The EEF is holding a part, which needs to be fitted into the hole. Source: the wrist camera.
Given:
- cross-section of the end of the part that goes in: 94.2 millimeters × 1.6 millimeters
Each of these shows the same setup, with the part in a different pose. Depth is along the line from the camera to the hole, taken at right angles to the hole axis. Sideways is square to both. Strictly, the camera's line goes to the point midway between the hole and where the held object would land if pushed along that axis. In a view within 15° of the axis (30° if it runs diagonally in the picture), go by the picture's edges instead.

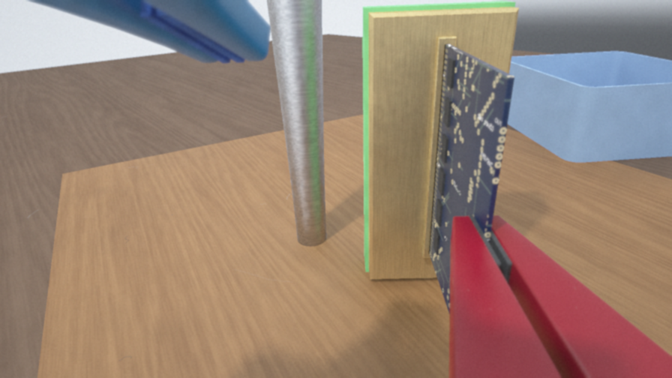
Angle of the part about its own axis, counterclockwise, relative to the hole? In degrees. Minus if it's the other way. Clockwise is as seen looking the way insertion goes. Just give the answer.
0
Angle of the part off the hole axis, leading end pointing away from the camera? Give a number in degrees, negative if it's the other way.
0
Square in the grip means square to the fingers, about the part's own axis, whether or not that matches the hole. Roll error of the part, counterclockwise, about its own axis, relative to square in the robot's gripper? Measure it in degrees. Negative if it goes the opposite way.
0
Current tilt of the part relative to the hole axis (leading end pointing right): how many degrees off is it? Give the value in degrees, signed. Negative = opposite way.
0
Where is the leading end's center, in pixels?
(438, 162)
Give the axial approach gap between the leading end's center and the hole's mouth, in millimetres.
0.7

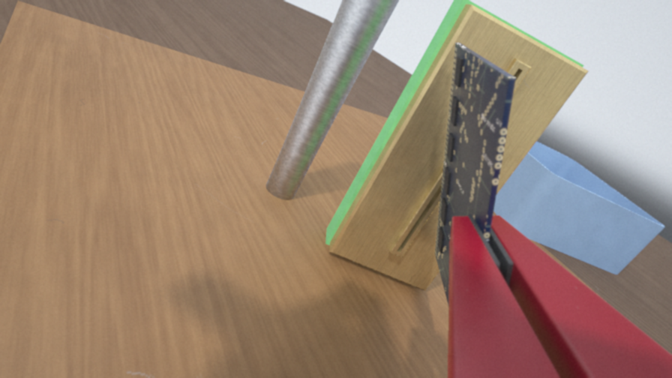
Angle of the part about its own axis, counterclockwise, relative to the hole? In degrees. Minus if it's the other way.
+27
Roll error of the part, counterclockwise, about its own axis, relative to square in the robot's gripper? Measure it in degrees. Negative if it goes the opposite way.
-1
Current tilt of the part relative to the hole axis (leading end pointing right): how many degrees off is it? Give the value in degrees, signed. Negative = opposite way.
+2
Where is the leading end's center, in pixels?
(445, 160)
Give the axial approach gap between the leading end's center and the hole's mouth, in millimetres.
2.4

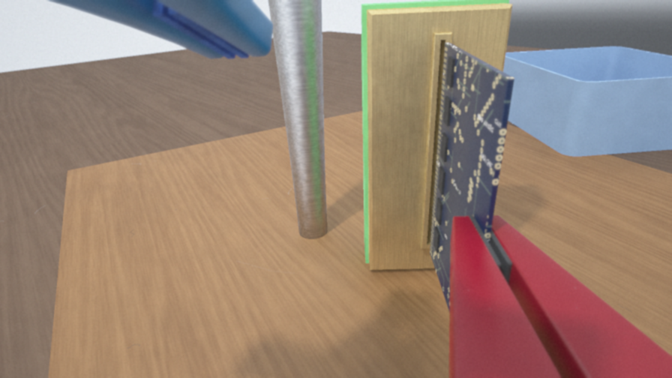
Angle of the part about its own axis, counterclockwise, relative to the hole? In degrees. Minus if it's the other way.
0
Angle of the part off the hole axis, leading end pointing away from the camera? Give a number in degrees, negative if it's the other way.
0
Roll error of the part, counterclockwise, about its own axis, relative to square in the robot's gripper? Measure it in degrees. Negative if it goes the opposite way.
0
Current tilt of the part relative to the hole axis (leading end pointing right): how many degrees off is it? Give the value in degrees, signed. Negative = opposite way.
0
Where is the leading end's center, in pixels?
(438, 160)
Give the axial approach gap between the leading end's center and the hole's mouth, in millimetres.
6.9

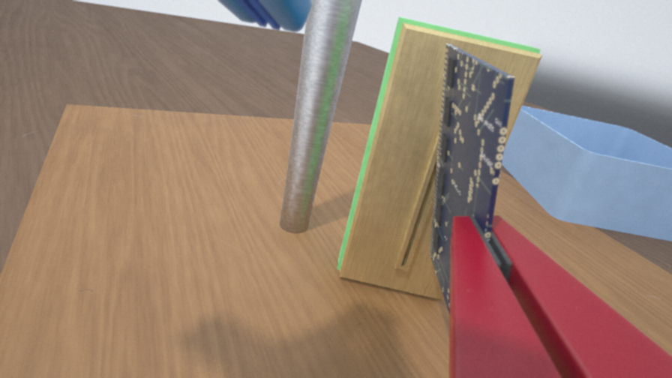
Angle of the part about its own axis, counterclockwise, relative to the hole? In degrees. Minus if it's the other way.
+14
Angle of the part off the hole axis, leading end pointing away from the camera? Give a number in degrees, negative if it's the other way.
-3
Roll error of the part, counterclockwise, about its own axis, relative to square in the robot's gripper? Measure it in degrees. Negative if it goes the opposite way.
0
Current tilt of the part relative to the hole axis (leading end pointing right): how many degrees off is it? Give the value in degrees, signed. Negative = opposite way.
-4
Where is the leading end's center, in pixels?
(438, 161)
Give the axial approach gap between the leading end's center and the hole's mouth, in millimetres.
2.7

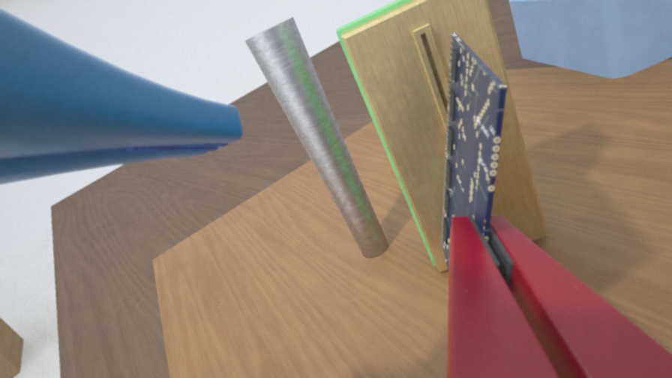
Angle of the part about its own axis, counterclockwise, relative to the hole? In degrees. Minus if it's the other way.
-19
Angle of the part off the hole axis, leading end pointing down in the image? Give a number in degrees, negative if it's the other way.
-5
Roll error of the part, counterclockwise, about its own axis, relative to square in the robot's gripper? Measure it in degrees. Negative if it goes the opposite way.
+3
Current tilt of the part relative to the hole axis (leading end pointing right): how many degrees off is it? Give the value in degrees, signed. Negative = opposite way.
+3
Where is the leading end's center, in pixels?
(447, 152)
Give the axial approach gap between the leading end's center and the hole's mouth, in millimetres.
4.1

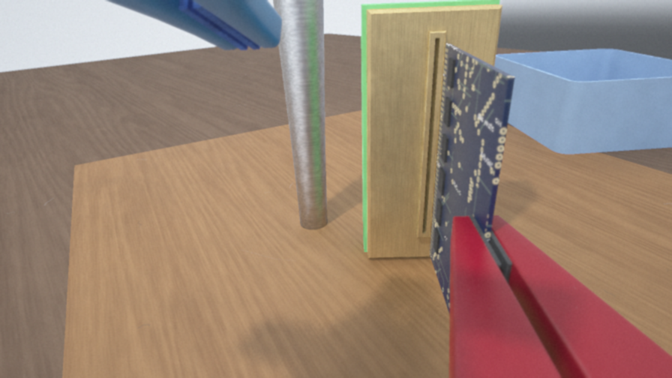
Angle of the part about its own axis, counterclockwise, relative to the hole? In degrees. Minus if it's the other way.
0
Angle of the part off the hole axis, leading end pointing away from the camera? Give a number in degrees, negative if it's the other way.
0
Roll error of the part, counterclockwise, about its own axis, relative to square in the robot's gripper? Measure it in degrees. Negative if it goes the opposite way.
0
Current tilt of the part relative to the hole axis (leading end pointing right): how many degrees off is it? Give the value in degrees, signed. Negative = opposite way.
0
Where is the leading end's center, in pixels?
(438, 161)
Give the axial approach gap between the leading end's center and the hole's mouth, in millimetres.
18.3

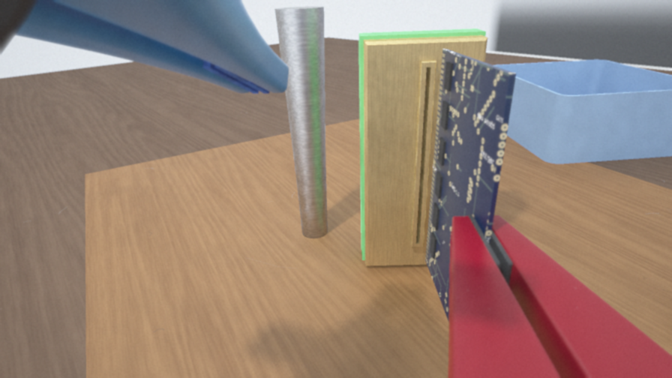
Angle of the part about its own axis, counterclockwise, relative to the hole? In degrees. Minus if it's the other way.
-1
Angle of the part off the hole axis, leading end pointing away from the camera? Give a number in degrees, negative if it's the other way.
+1
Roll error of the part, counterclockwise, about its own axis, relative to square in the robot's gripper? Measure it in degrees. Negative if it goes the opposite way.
-1
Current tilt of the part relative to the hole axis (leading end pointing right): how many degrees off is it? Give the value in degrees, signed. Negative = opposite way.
-2
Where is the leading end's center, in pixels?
(434, 166)
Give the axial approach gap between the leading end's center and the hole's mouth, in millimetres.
29.1

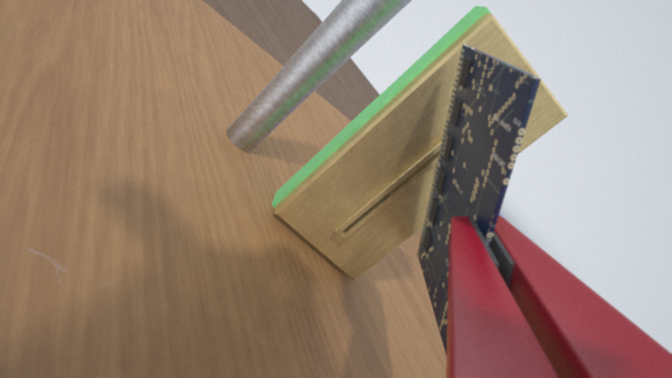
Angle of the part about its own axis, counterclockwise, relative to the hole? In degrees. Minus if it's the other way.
+40
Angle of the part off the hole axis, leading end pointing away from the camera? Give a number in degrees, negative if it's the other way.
-1
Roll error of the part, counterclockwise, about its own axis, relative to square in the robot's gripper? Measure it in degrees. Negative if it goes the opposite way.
-7
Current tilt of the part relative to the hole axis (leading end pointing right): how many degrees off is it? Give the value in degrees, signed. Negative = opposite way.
+1
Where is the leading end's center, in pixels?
(438, 161)
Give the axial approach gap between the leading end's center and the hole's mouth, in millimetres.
3.7
